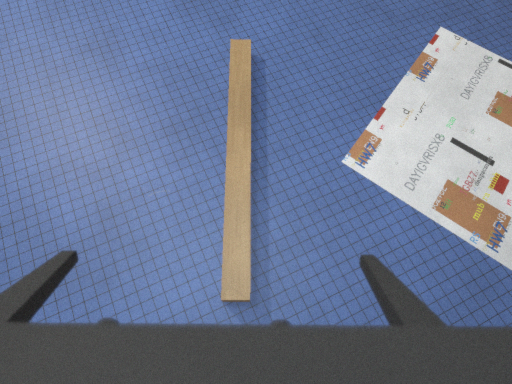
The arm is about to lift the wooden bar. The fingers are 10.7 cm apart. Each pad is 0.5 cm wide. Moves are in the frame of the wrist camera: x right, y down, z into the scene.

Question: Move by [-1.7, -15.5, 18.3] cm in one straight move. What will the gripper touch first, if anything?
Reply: Nothing
